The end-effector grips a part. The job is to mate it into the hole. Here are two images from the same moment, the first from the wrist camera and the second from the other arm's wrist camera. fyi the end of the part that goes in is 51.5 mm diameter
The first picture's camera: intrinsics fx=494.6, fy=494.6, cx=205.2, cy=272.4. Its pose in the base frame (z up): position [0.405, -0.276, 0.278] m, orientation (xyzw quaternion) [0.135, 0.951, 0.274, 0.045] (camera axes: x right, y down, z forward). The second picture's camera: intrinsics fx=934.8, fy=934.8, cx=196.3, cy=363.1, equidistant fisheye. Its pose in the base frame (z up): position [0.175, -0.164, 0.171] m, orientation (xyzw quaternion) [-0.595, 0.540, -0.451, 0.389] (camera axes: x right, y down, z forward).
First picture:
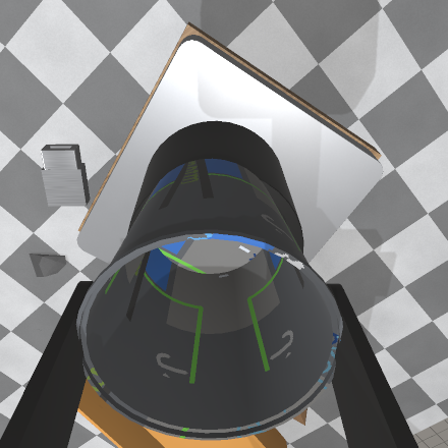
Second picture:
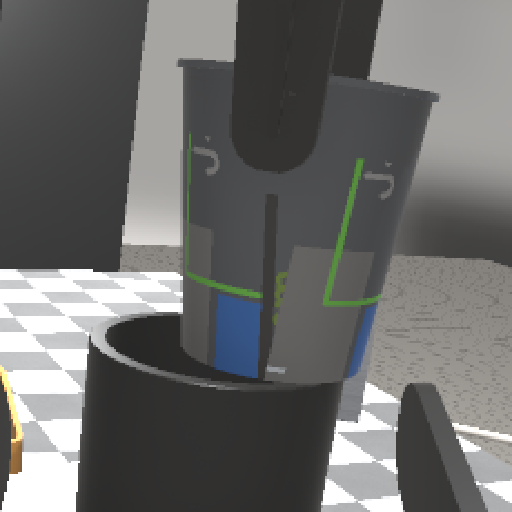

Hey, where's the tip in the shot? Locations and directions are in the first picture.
(210, 220)
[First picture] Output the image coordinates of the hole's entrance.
(214, 253)
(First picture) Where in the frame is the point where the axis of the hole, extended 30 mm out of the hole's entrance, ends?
(215, 293)
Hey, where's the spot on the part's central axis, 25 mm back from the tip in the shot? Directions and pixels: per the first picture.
(209, 251)
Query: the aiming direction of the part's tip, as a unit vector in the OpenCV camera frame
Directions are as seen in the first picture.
[0.01, -0.53, 0.85]
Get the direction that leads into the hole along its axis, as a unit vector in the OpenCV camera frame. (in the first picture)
[0.01, -0.53, 0.85]
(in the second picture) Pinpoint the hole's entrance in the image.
(218, 345)
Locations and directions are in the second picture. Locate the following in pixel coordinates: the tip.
(270, 353)
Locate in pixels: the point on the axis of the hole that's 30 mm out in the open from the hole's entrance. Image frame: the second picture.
(231, 243)
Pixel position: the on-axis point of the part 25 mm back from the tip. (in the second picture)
(283, 268)
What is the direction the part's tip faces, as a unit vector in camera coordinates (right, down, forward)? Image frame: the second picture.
[-0.12, 0.95, 0.29]
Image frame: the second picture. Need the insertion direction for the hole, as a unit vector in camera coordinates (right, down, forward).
[-0.12, 0.95, 0.29]
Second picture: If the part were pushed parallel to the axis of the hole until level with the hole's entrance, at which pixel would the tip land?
(270, 354)
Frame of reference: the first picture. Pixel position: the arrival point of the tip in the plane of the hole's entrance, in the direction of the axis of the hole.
(210, 220)
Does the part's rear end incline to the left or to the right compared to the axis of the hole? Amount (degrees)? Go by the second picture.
0 degrees
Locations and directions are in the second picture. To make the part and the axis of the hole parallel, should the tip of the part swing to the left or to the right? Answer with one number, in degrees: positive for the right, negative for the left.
0
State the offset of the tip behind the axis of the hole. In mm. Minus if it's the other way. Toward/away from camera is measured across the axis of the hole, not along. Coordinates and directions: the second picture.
-1.2
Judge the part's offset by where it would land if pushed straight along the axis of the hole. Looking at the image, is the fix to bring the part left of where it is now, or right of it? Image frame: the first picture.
The fix is to bring it right.
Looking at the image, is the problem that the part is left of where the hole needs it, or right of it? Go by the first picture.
It's left of it.
